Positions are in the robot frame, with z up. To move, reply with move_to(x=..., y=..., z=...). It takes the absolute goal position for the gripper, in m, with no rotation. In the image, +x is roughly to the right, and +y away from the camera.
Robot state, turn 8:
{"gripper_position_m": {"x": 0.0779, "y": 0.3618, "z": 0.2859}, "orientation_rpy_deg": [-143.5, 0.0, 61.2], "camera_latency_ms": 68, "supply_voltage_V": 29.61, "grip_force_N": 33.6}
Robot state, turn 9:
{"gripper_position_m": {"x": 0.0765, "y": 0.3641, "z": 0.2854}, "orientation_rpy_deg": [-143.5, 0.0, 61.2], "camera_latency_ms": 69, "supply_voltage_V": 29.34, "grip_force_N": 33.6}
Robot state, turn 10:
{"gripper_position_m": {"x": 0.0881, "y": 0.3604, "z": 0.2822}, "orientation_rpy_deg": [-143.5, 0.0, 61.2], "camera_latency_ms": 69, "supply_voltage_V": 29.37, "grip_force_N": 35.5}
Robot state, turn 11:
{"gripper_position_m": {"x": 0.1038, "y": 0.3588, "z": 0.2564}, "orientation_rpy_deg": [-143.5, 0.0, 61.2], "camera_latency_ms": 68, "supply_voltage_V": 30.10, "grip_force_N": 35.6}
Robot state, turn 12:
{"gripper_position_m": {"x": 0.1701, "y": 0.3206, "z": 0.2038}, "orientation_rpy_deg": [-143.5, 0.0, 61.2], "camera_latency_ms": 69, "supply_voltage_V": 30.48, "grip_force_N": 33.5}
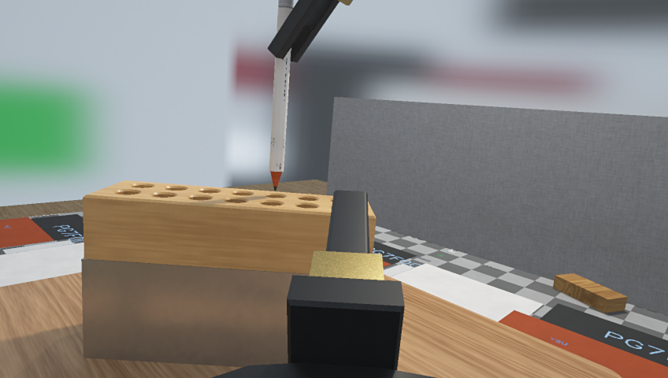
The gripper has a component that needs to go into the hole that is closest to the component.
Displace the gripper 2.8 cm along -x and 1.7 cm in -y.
move_to(x=0.1421, y=0.3036, z=0.2038)
